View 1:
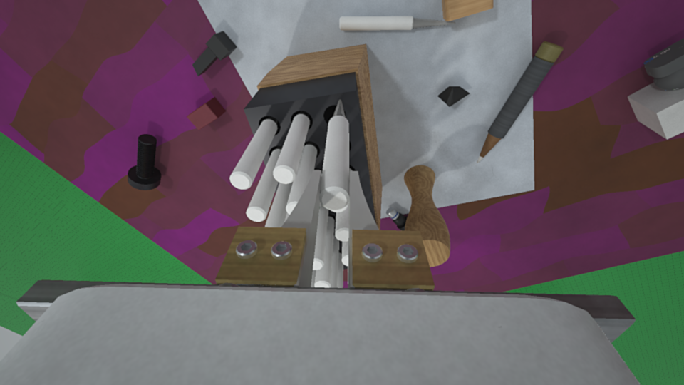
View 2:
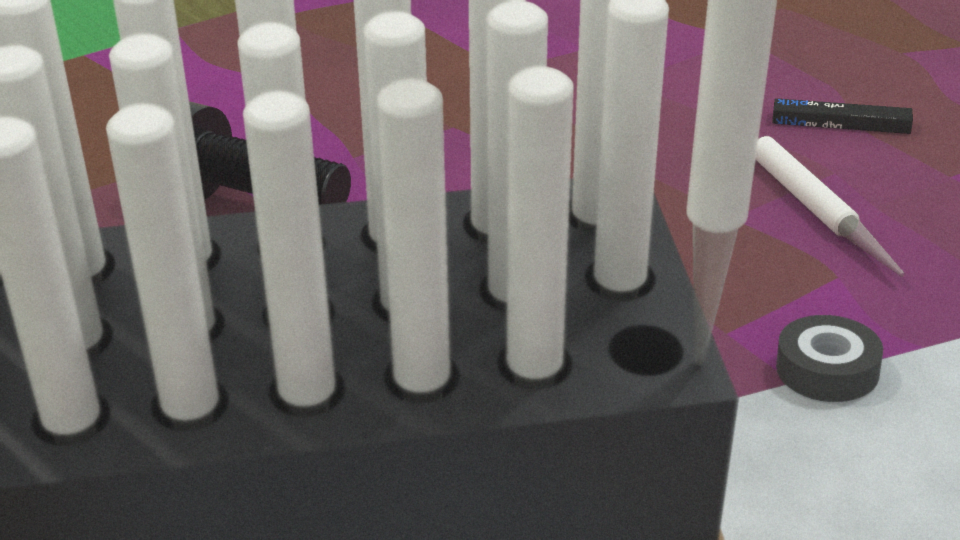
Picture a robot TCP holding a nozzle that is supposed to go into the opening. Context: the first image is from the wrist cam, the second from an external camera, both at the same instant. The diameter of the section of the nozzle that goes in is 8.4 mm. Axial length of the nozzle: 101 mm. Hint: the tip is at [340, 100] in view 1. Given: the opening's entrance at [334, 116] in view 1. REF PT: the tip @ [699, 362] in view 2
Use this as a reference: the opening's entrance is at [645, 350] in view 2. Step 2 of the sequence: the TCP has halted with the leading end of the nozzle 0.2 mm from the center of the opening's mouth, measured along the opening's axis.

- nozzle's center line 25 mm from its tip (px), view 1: [339, 116]
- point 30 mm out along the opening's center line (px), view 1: [332, 136]
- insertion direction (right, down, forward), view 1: [0.02, -0.60, 0.80]
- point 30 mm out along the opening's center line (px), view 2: [656, 230]
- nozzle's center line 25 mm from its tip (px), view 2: [711, 263]
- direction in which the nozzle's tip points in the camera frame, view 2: [0.01, 0.76, 0.65]
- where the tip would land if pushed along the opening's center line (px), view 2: [699, 362]
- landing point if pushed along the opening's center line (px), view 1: [340, 100]

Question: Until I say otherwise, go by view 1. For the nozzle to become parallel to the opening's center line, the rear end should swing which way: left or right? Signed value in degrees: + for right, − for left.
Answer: 0

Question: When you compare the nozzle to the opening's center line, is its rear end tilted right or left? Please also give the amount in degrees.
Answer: 0 deg

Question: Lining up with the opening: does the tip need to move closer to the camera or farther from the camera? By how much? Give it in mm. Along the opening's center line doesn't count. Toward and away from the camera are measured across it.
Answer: 10 mm farther

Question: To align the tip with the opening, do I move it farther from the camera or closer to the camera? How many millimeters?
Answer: 10 mm farther

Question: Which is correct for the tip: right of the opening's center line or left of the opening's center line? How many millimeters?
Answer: 2 mm right

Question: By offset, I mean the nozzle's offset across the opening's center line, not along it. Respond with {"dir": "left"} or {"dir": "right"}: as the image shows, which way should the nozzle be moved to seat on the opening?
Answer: {"dir": "left"}
